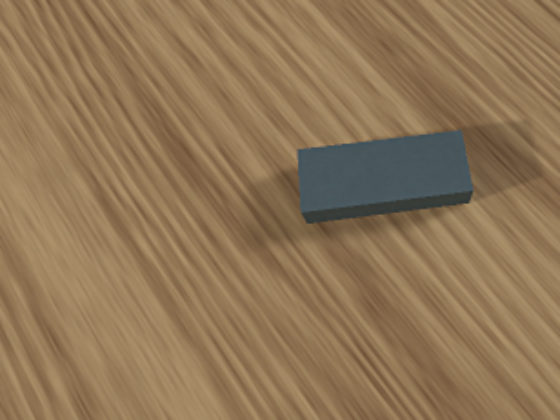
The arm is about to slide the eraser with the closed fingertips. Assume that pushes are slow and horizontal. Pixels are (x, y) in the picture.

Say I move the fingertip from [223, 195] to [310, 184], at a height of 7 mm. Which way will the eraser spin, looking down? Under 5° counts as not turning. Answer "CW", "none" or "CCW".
none
